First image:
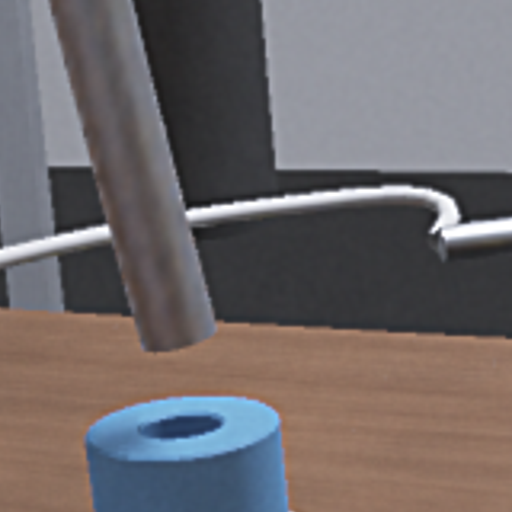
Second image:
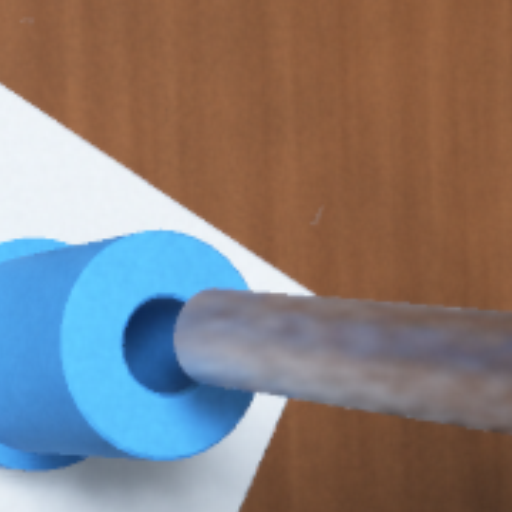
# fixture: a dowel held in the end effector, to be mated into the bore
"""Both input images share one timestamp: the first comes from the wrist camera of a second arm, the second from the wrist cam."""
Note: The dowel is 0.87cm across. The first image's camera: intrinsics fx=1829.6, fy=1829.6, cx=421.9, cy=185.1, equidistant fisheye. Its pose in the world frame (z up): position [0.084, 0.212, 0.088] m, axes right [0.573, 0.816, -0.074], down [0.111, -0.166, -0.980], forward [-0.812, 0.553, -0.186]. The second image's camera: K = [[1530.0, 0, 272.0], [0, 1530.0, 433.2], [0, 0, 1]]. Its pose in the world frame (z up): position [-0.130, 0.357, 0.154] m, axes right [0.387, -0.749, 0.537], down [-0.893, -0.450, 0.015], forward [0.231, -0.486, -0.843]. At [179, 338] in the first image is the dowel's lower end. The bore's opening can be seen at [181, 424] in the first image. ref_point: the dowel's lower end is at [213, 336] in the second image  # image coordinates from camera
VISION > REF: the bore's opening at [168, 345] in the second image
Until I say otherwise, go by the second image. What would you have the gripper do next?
Swing the dowel's back end 6.8° up in the image and 5.9° closer to the camera, pivoting on its tip. Shift the dowel 1 mm down in the image and 1 mm farther from the camera. Then push it straight in.
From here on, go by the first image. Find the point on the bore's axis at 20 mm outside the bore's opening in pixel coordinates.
[162, 251]
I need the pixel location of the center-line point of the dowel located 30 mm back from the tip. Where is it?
[109, 78]
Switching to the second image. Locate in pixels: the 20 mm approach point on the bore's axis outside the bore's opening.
[282, 337]
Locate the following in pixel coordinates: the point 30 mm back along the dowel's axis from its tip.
[453, 366]
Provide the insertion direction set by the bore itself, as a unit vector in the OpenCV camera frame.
[-0.54, -0.02, 0.84]
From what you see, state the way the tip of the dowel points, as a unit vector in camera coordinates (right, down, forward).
[-0.62, -0.12, 0.77]
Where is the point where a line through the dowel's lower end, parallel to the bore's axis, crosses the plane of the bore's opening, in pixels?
[160, 340]
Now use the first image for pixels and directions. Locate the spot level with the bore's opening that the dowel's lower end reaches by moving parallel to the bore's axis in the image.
[188, 423]
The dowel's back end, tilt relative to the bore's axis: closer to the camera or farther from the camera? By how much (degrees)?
Closer, 1.4°
